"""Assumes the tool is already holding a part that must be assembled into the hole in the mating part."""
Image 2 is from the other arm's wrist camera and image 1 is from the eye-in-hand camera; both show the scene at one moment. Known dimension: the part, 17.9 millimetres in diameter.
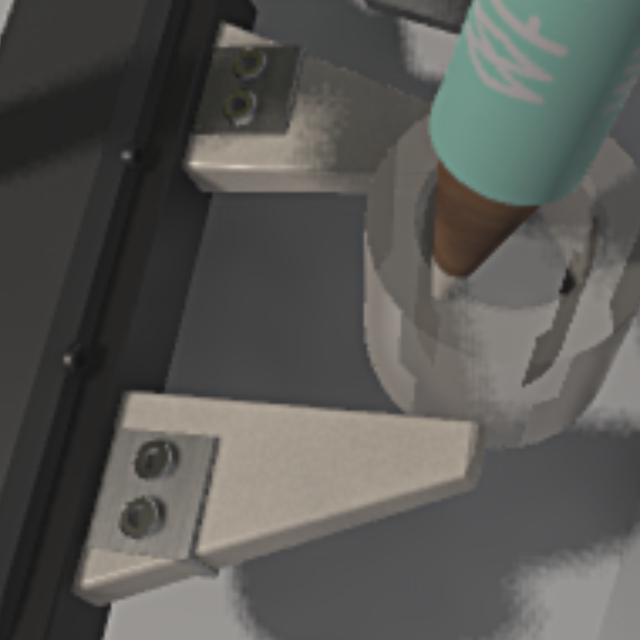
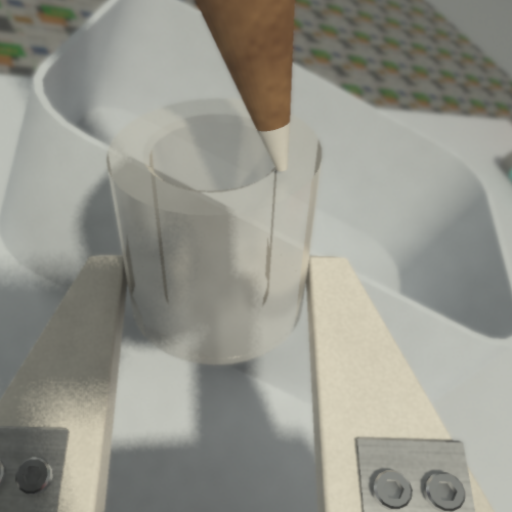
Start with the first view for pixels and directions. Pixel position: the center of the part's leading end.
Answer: (439, 293)
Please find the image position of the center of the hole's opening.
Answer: (511, 222)
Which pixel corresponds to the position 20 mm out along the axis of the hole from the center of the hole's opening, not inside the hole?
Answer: (527, 150)
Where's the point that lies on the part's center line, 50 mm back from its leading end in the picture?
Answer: (565, 15)
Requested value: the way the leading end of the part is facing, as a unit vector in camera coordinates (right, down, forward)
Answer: [-0.19, 0.68, 0.71]
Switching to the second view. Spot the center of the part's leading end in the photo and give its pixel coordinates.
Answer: (282, 169)
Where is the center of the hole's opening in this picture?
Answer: (213, 149)
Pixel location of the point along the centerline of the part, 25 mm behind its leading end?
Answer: (249, 5)
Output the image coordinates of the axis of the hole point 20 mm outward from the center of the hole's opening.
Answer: (210, 32)
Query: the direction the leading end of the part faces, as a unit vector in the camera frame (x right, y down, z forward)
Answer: [0.27, 0.80, 0.53]
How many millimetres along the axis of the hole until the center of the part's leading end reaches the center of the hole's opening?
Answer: 1 mm
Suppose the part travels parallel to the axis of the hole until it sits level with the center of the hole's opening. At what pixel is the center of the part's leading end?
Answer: (281, 174)
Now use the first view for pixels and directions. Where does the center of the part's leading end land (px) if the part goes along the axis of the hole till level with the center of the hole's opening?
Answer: (438, 296)
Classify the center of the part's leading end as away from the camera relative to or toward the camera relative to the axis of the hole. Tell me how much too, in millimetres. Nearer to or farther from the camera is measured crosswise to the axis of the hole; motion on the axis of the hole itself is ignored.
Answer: Toward, 12 mm
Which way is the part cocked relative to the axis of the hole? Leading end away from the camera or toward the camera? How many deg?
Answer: Toward, 14°
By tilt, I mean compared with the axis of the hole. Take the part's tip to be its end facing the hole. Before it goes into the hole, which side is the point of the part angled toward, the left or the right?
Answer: It's angled toward the left.
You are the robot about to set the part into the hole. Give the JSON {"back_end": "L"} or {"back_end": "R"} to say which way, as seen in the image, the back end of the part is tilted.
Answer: {"back_end": "R"}
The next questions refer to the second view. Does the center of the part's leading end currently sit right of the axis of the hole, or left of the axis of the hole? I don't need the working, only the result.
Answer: Right
